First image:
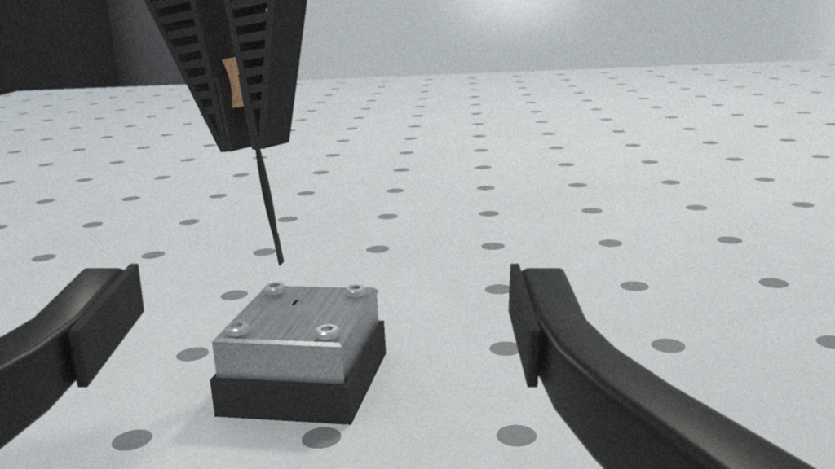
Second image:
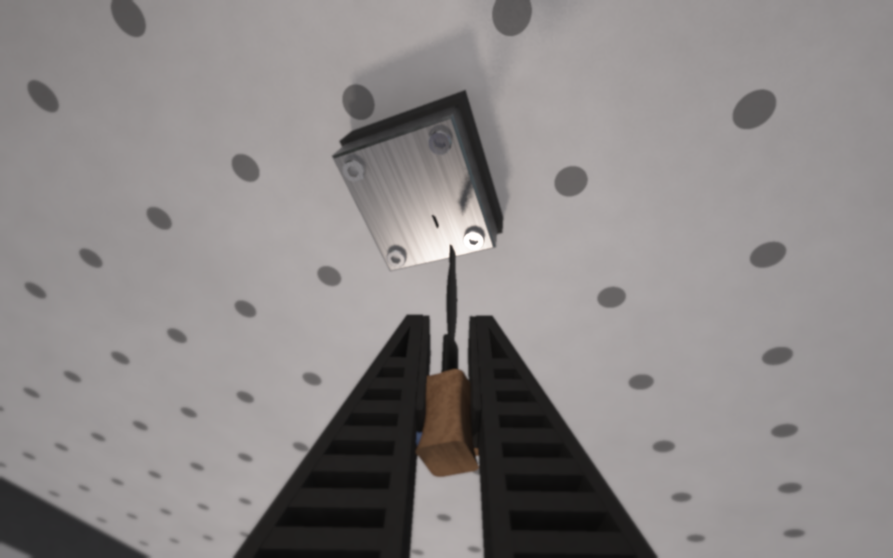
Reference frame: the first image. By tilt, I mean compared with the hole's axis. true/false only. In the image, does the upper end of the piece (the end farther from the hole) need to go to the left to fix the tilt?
false

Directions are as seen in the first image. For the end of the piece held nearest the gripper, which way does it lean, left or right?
left

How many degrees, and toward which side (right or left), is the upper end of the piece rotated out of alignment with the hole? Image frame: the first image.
5° to the left

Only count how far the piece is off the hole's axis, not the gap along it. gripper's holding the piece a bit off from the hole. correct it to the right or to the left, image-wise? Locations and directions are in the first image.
to the right

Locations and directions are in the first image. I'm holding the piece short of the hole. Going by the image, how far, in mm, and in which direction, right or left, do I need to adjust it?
3 mm, right

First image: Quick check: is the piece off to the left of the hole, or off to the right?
It's off to the left.

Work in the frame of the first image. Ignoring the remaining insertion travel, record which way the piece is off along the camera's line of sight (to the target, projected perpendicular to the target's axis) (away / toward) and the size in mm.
Away, 7 mm

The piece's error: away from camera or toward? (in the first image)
Away from the camera.

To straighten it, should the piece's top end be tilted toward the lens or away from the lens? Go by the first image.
Toward the lens, 4 degrees.

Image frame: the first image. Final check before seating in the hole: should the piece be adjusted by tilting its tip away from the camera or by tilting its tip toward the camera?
It should be adjusted by tilting its tip 4° away from the camera.
